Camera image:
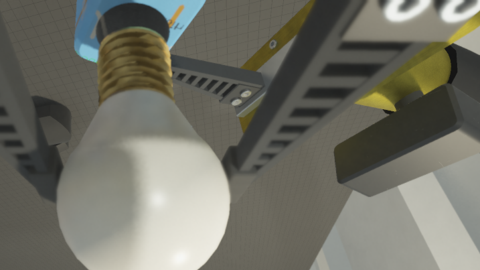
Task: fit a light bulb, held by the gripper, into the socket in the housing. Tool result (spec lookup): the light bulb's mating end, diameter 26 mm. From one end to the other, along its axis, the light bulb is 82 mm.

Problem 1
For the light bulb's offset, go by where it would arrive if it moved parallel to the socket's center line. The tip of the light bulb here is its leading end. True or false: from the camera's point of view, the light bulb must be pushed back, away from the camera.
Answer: False

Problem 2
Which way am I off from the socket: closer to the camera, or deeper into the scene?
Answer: Deeper into the scene.

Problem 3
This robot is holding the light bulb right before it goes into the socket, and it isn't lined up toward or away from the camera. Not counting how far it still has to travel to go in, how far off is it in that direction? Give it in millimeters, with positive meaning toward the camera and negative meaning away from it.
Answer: -1 mm

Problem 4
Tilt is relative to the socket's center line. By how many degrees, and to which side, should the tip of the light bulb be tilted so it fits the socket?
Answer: 2.1° to the right
